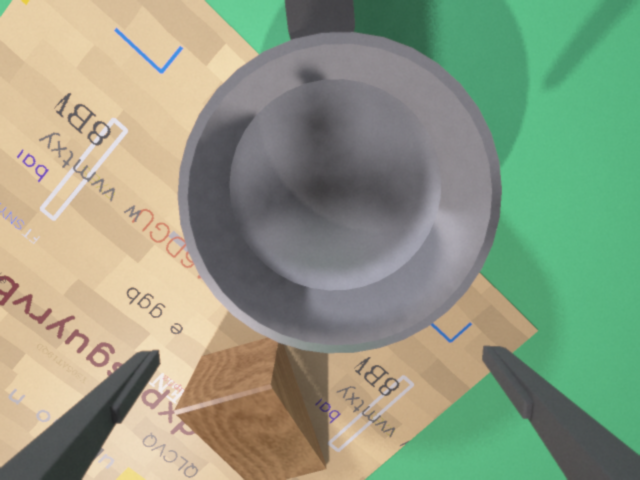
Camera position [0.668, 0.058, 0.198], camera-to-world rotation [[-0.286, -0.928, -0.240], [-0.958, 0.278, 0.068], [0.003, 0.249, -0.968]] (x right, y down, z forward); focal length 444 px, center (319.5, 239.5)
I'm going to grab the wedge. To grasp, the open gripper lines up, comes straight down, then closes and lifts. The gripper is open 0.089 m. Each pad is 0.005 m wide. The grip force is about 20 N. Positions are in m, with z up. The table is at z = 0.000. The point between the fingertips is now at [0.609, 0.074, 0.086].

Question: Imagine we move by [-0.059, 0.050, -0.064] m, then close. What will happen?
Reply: It's held firmly, and lifts cleanly.
